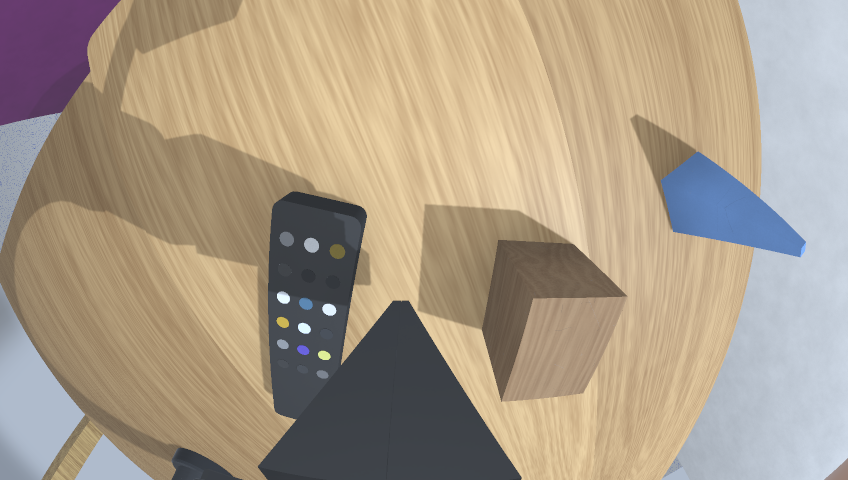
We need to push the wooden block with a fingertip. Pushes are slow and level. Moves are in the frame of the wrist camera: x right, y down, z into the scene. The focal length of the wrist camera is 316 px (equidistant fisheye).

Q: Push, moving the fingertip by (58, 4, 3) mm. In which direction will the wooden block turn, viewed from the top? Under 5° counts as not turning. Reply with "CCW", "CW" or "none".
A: none
